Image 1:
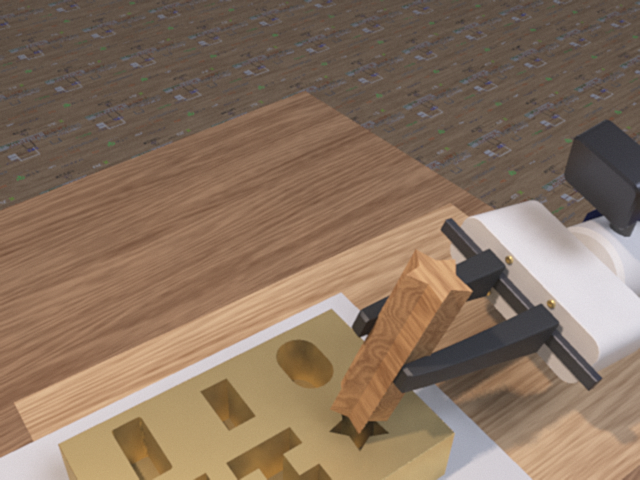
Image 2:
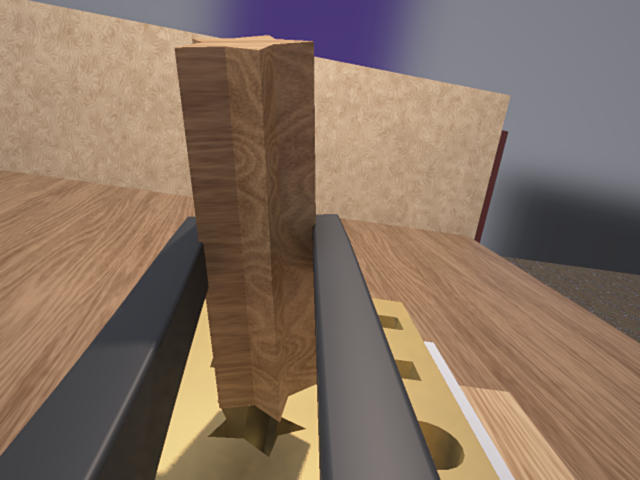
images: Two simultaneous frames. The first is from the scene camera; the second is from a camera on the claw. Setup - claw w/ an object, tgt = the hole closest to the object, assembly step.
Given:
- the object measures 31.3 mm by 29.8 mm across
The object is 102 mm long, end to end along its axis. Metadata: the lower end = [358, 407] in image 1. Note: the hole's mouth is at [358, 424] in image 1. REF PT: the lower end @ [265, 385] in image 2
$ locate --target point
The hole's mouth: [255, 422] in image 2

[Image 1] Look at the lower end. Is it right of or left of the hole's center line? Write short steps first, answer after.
Lower end at [358, 407], hole at [358, 424]
Gap along the axis ≈ 13.6 mm
Pushed straight in, it lands at [356, 422]
Its miss has a component of 2.5 px left
Scale that way ≈ 1.88 px/mm
Offset = 2.5 / 1.88 = 1.3 mm
Answer: left

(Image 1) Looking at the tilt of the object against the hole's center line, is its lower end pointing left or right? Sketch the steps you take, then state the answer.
Lower end at [358, 407]
50 mm back along its center line: [393, 348]
If it were straight, that would be at [365, 342]
The difference has a component of 29.0 px right
At about 2.09 px/mm, that's 29.0 / 2.09 = 13.9 mm
Its upper end leans asin(13.9 / 50) = 16° that way, so its lower end points left
Answer: left

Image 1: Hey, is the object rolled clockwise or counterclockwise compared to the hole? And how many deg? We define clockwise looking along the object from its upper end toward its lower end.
0°

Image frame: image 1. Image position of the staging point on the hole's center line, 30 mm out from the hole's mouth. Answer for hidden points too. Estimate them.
[362, 388]

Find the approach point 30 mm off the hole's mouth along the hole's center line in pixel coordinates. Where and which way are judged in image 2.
[268, 338]

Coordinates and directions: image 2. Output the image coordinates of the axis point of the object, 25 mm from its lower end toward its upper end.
[261, 320]

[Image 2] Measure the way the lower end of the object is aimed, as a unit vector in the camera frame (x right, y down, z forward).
[0.01, 0.89, 0.45]

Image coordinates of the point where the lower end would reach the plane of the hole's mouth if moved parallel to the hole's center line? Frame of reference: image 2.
[259, 422]
